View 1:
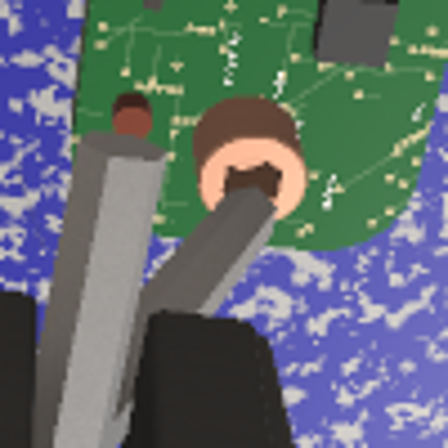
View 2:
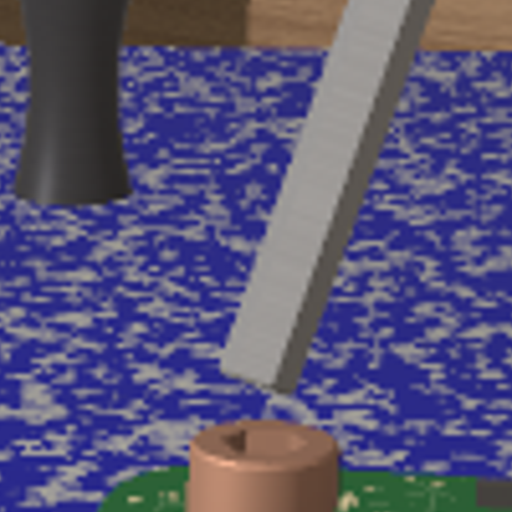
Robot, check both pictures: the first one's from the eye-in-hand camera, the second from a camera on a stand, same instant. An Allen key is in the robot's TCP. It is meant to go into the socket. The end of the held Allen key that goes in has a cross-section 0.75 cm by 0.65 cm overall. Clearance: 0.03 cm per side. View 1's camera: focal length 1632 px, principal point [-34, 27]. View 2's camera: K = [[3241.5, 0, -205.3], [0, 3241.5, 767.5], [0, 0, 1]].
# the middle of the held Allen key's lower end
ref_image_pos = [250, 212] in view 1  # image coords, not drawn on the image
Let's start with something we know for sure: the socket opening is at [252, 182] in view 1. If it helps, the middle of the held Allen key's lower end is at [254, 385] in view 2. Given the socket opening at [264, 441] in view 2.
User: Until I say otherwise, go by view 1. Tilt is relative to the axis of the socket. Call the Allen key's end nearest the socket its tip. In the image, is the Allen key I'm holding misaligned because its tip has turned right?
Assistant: Yes
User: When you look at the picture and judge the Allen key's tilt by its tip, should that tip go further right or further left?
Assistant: The tip should go further left.
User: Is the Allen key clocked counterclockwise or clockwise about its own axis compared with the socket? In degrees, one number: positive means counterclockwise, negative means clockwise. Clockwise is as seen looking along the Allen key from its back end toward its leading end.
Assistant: -2
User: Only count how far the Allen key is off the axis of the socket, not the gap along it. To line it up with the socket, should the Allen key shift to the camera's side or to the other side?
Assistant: the camera's side
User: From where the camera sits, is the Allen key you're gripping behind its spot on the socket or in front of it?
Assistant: Behind
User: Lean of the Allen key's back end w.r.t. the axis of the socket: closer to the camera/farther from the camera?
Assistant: closer
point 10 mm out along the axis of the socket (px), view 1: [260, 227]
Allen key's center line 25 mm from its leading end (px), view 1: [203, 270]
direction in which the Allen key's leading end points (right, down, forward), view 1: [0.37, -0.15, 0.92]
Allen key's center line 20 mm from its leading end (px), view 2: [328, 177]
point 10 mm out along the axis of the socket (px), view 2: [268, 338]
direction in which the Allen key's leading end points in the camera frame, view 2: [-0.32, 0.94, 0.14]
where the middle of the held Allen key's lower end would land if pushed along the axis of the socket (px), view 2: [252, 439]
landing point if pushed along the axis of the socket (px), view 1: [246, 189]
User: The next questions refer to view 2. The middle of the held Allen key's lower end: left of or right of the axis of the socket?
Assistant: left
